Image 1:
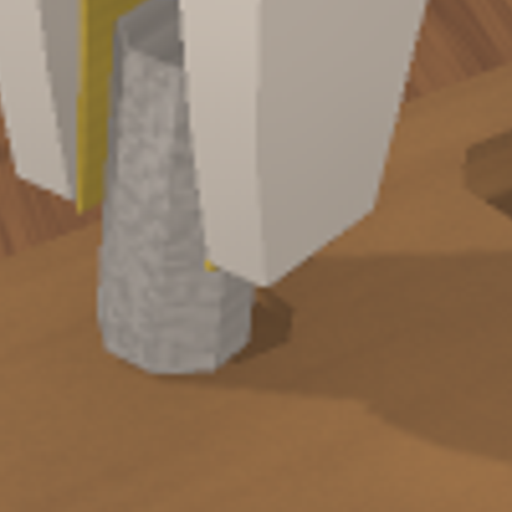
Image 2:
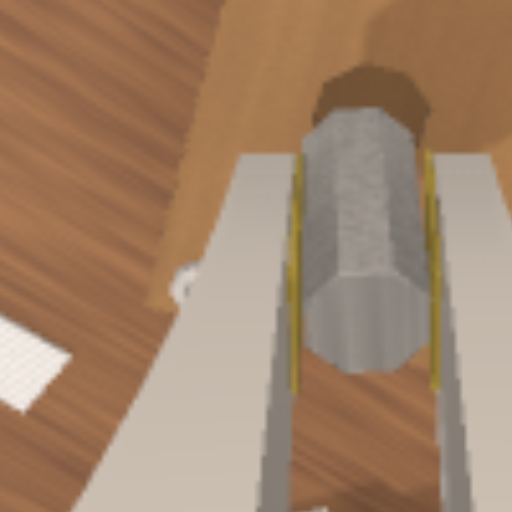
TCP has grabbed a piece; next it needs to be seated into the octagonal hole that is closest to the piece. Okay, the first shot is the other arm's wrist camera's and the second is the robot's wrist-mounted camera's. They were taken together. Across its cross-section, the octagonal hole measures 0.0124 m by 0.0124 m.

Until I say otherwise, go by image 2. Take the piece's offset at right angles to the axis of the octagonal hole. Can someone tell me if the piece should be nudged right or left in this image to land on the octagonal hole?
It should be nudged right.
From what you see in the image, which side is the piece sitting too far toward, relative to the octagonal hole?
The left
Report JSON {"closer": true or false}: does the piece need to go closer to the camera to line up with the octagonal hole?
{"closer": true}
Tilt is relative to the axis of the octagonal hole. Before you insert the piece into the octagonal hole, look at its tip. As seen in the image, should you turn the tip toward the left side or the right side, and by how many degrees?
The right side, 3 degrees
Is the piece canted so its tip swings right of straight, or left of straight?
Left
